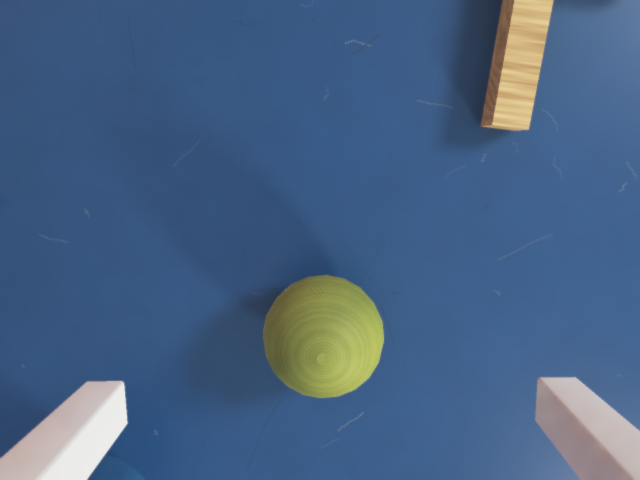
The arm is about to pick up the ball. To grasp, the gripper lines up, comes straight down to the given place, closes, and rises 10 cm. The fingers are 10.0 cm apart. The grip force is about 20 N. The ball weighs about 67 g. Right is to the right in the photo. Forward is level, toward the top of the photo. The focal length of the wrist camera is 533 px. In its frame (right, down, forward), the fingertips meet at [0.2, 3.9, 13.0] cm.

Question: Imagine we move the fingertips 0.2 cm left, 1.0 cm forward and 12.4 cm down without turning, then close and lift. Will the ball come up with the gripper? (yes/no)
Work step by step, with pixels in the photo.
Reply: Open fingertips: [218, 258] and [431, 255]
Their height above the table: 3.8 cm
Way in: clear.
Between the pads: nothing. They close 0.8 cm to the side of it.
Answer: no
